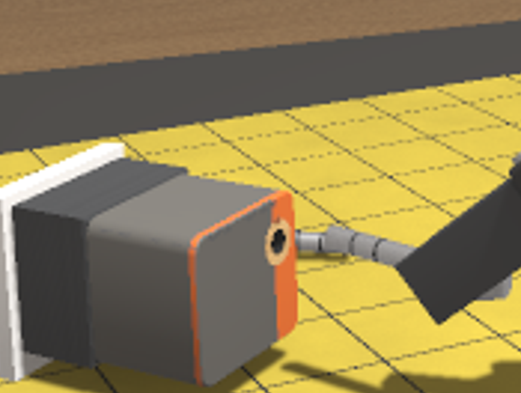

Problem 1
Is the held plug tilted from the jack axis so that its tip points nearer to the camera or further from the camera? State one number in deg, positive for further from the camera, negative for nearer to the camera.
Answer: 6

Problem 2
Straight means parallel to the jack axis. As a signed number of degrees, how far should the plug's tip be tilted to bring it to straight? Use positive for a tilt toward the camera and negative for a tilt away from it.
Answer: +6°

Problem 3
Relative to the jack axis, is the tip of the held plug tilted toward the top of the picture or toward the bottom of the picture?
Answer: up

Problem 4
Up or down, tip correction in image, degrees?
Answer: Down 5°

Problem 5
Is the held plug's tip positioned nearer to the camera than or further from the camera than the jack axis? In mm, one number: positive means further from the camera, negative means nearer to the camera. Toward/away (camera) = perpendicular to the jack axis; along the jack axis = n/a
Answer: -1.9

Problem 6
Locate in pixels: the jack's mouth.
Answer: (278, 241)

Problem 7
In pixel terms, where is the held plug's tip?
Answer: (329, 236)

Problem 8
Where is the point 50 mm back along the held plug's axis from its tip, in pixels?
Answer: (492, 281)

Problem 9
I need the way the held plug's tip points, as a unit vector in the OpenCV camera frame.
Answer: [-0.77, -0.13, 0.62]

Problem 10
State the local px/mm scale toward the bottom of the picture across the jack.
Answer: 3.8

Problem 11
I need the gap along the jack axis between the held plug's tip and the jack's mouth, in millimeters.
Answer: 16.0 mm

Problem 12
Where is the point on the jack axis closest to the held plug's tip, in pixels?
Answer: (330, 251)

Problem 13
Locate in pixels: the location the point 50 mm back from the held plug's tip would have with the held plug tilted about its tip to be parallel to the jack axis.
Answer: (505, 267)
